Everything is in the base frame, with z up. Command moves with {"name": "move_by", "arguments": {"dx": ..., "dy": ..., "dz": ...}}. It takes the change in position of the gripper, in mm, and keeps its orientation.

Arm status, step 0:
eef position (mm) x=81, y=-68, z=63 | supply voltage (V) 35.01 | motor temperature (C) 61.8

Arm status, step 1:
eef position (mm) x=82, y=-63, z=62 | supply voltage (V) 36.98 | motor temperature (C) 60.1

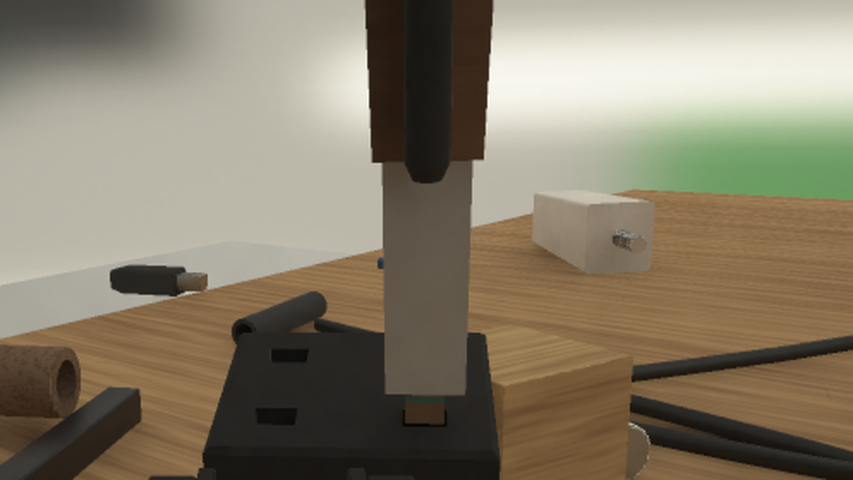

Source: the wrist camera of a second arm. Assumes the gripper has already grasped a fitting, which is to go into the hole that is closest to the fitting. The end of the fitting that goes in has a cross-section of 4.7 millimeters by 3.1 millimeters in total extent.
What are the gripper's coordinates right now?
x=82, y=-63, z=62
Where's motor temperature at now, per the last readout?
60.1 C
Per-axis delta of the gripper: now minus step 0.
x=1, y=5, z=-1
